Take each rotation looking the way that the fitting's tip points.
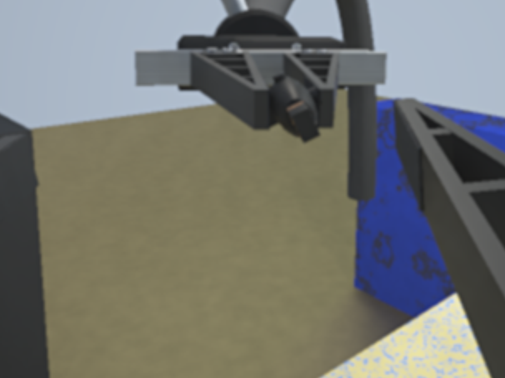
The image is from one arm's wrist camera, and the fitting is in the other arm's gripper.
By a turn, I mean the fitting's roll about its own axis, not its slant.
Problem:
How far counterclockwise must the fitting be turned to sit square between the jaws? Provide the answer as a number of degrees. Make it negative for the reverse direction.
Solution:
+25
